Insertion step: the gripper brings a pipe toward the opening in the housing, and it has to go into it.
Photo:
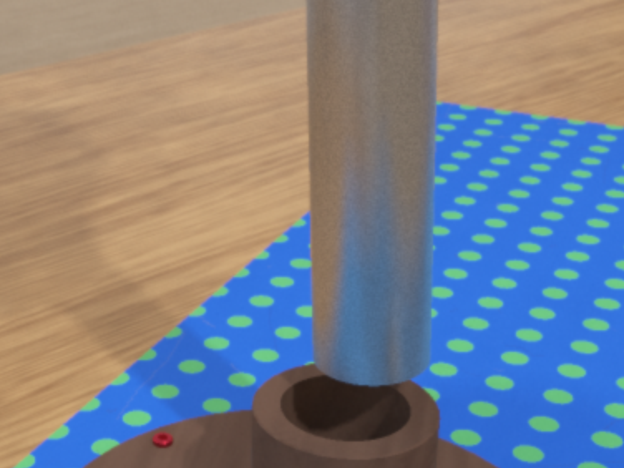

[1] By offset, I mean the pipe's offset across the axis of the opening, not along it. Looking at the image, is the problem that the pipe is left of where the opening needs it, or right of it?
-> It's right of it.
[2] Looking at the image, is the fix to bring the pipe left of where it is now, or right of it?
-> The fix is to bring it left.
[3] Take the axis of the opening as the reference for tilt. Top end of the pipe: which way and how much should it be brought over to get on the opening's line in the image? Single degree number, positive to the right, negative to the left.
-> 3°
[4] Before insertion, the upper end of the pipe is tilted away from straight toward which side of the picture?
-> Left
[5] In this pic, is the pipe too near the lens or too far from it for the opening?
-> Too far
